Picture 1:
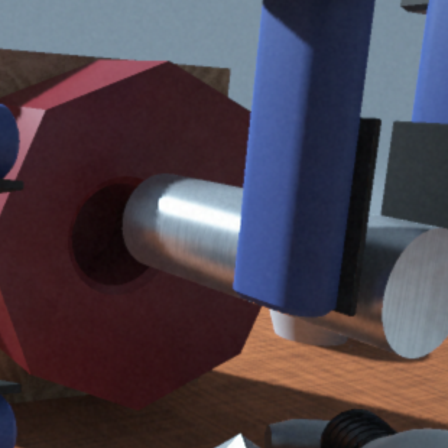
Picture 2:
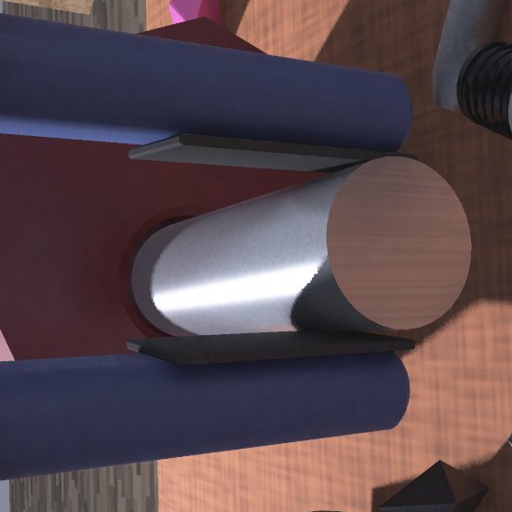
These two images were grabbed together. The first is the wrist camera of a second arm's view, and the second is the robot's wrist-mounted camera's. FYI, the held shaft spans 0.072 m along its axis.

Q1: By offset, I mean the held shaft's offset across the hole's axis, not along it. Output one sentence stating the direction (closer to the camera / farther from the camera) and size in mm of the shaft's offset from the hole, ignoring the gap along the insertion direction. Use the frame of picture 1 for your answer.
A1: The shaft is 1.8 mm closer to the camera.
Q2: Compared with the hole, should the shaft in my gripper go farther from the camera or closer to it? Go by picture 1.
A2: It should go farther from the camera.
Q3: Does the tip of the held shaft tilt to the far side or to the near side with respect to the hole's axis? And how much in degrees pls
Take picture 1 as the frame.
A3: 5° to the near side
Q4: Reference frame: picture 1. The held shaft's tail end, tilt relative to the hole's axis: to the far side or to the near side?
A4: far side
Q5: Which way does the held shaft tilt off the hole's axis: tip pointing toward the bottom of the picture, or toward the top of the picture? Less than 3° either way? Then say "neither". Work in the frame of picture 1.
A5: neither
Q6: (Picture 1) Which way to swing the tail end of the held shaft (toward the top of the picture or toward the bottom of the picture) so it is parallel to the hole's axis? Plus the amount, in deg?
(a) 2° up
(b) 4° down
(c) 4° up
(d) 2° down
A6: d
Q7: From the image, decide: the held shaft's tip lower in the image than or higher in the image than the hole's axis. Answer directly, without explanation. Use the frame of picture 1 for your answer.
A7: higher
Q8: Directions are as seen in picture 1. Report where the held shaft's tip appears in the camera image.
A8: (161, 220)
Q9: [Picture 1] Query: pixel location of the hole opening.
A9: (122, 236)
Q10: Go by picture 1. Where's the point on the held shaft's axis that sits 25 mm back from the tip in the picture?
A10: (233, 240)
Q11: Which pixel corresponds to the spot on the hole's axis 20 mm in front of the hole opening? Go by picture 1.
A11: (164, 252)
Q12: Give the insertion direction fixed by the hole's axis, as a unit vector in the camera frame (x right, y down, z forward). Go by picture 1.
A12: [-0.44, -0.24, 0.87]
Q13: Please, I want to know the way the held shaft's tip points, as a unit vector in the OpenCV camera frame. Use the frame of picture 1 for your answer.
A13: [-0.52, -0.23, 0.82]
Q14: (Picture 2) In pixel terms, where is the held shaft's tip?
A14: (190, 279)
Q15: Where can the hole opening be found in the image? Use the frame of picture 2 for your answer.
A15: (193, 278)
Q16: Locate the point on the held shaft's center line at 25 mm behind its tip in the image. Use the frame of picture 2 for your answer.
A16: (246, 269)
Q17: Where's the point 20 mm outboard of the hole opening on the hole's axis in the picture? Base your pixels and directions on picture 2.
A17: (232, 281)
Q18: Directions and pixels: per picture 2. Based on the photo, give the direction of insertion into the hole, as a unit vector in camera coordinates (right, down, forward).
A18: [-0.62, -0.01, 0.78]
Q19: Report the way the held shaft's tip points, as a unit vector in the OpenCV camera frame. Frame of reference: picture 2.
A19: [-0.62, 0.09, 0.78]
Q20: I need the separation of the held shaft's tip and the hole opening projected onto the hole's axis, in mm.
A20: 16.9
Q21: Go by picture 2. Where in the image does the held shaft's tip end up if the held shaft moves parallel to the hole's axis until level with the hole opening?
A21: (159, 277)
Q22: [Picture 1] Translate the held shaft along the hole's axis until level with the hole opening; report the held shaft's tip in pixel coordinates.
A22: (125, 209)
